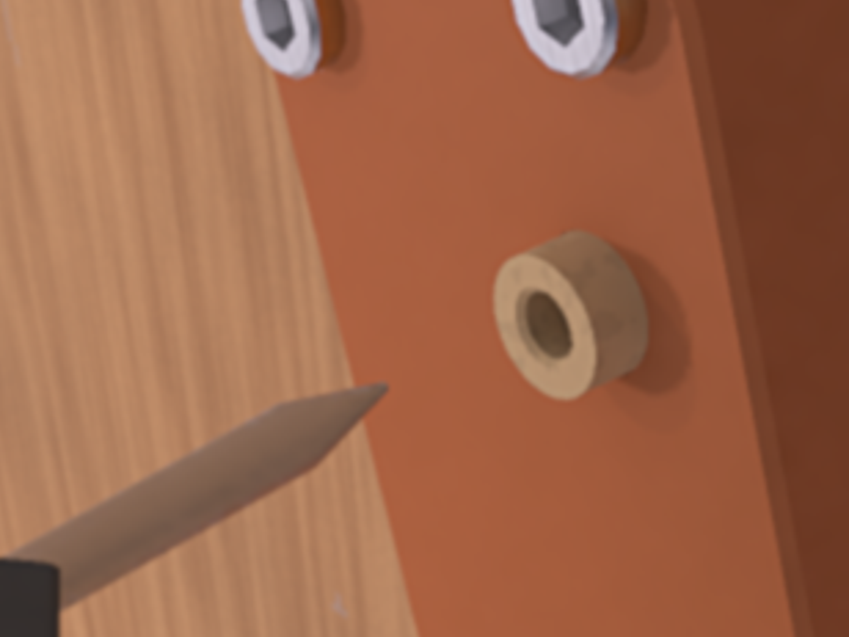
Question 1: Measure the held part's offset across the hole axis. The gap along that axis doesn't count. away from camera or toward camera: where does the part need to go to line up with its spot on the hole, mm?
away from camera, 9 mm
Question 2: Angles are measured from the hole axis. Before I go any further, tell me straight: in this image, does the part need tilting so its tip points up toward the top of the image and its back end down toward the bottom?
No
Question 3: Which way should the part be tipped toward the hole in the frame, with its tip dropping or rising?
dropping
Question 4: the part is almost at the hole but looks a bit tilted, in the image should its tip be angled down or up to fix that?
its tip should be angled down.
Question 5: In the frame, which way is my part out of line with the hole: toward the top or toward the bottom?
top
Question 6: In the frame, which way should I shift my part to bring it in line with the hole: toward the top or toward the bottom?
bottom
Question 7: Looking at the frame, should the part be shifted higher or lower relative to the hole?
Lower
